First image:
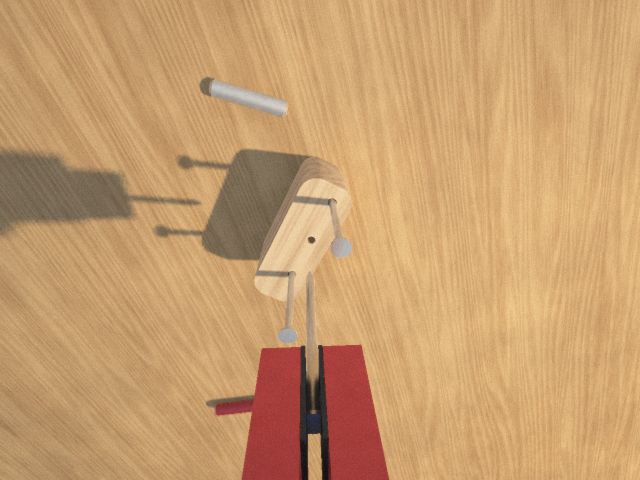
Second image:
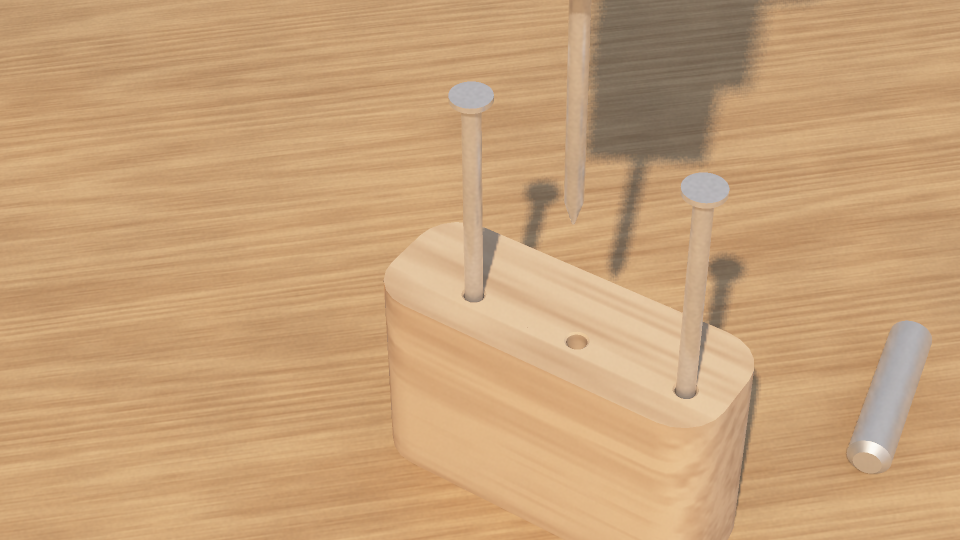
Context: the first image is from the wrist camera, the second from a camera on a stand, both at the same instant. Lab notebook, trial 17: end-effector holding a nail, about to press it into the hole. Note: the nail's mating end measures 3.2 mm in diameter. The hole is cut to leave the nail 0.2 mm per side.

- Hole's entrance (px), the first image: x=311, y=240
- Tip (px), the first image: x=309, y=271
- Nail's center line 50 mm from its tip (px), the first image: x=312, y=374
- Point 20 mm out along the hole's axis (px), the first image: x=311, y=262
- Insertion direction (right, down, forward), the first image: [-0.04, -0.45, 0.89]
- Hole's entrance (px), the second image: x=576, y=340
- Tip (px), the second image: x=573, y=223
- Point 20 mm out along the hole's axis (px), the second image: x=580, y=249
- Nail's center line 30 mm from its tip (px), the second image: x=578, y=67
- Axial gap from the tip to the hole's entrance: 24.6 mm
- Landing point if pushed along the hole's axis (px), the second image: x=569, y=336
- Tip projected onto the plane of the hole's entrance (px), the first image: x=309, y=242
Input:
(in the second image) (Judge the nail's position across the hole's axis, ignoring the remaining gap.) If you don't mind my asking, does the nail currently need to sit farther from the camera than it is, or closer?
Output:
closer
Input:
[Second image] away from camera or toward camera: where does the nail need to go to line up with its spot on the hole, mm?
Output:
toward camera, 0.9 mm
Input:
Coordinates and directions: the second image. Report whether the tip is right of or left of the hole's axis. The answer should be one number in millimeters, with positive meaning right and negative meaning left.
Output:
-1.2
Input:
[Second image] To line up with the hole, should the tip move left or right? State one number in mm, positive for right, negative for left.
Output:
1.2
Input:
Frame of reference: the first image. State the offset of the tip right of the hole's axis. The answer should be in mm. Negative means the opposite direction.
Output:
-0.9
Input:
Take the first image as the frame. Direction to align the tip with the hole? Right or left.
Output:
Right
